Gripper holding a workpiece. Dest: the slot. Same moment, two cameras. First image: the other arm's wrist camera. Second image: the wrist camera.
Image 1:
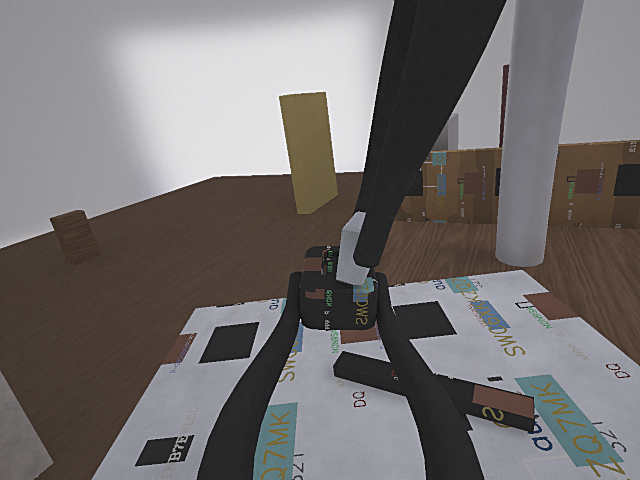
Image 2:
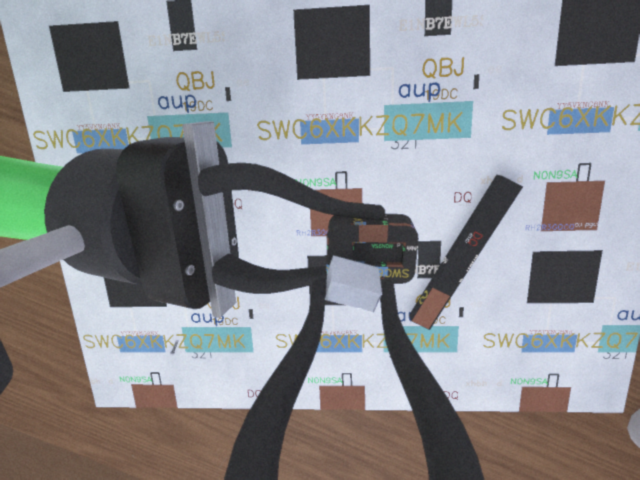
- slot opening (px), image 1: [336, 261]
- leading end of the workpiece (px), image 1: [355, 272]
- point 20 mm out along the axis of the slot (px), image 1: [337, 213]
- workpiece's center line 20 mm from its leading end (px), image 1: [362, 221]
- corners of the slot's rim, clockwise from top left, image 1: [324, 250], [348, 250], [350, 274], [322, 273]
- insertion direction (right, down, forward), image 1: [0.00, 0.93, 0.36]
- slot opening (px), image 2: [378, 254]
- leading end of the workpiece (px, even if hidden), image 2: [352, 269]
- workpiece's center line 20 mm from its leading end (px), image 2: [353, 298]
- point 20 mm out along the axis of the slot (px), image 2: [382, 277]
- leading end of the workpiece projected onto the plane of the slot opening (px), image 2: [352, 268]
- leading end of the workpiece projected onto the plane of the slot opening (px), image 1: [355, 274]

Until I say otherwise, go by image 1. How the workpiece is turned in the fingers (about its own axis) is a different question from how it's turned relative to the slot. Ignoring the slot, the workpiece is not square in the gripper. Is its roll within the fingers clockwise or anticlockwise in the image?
Clockwise

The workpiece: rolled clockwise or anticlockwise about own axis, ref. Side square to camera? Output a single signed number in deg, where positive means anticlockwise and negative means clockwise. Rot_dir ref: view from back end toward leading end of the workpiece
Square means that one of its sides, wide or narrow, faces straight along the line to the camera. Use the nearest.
-9.2

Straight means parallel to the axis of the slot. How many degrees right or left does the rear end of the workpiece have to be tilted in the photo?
5.6° left.

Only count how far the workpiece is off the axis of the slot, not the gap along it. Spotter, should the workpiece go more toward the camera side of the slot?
No

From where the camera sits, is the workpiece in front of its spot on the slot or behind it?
in front

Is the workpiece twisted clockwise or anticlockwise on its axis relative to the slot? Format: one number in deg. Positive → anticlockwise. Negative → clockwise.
-16.2

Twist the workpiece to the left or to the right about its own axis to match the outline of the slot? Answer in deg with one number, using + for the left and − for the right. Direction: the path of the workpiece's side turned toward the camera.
-16.2
